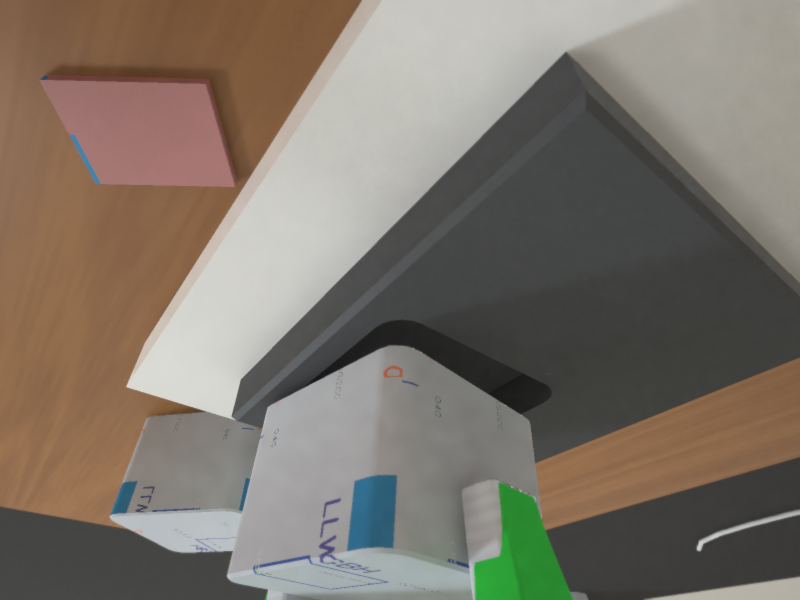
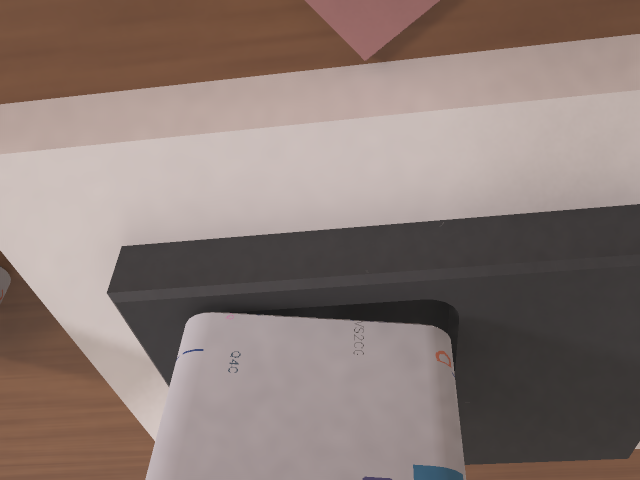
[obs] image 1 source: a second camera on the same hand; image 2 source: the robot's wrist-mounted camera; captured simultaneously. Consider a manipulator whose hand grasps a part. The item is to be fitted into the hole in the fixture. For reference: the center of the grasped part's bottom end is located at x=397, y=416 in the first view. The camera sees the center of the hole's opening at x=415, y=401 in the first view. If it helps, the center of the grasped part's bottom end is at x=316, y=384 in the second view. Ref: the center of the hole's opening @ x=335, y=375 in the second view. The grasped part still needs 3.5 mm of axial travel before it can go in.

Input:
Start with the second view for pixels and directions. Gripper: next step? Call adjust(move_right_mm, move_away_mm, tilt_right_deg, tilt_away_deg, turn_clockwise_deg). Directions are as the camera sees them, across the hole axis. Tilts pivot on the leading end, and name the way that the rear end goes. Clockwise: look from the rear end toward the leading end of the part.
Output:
adjust(4.4, 2.2, 3, 1, -8)
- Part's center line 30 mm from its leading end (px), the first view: x=390, y=539
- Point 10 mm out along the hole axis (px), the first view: x=415, y=437
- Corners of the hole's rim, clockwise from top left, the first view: x=276, y=410, x=395, y=311, x=563, y=393, x=428, y=459
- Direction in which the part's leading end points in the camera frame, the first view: [0.05, -0.77, 0.63]
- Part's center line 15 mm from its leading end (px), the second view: x=311, y=449
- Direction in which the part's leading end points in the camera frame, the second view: [0.06, -0.73, 0.68]
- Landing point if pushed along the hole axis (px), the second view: x=316, y=370
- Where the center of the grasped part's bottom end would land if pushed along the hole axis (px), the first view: x=397, y=404

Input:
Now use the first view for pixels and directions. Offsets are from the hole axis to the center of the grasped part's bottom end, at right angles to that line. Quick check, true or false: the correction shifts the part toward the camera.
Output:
True

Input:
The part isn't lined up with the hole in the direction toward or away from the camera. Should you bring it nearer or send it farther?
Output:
Nearer
